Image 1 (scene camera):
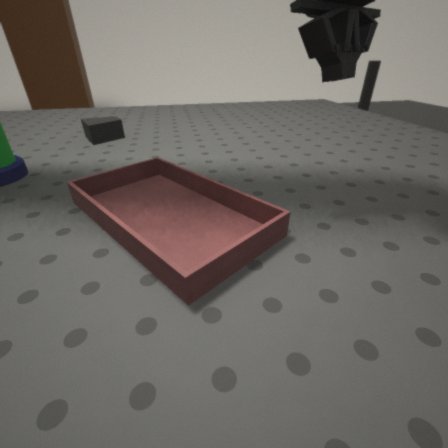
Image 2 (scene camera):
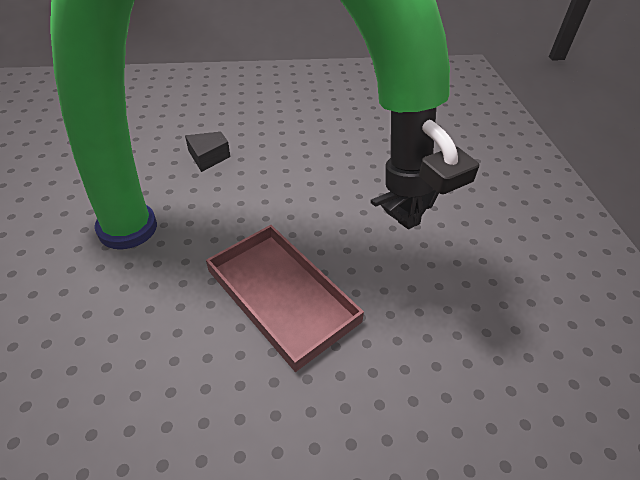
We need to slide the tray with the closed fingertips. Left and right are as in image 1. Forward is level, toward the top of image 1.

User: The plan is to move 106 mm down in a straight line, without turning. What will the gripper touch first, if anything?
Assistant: Nothing
